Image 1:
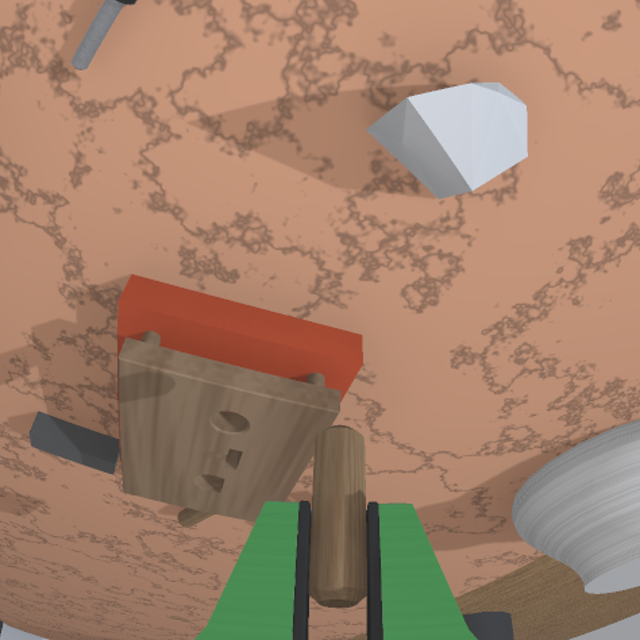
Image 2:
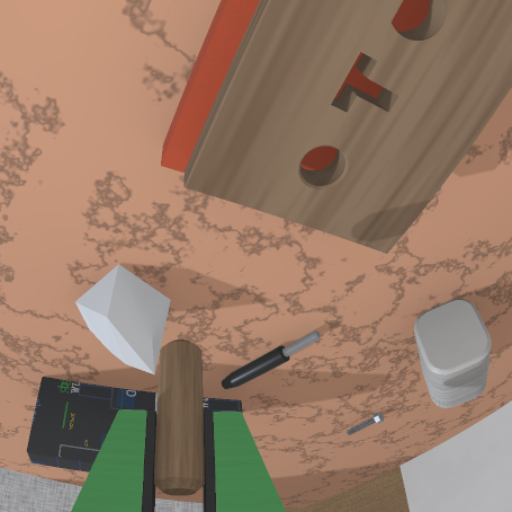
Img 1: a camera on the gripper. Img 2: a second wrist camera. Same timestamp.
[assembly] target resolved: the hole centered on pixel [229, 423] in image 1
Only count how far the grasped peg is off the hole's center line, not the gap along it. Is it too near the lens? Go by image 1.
Yes

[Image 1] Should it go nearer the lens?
No

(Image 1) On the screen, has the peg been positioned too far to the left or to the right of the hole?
It has been positioned too far to the right.

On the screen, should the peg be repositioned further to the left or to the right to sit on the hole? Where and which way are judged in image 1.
It should be repositioned further to the left.
